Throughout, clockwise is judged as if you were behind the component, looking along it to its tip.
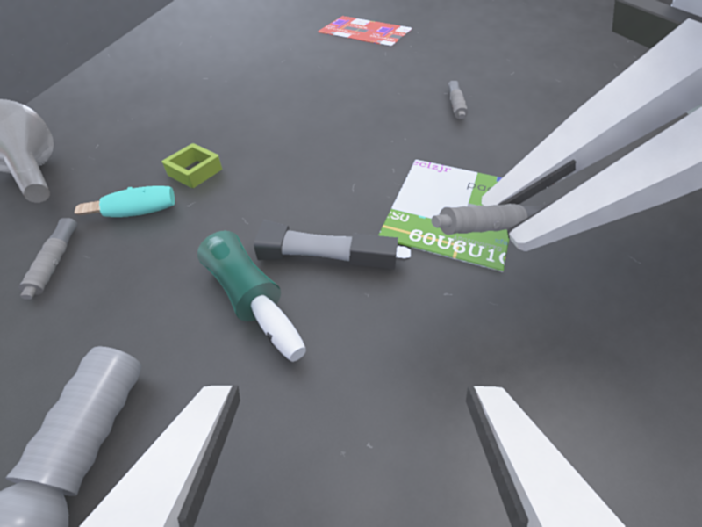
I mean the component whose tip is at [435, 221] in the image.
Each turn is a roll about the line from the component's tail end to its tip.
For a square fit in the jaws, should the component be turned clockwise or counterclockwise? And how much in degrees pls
counterclockwise, 12 deg
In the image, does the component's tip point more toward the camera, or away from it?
toward
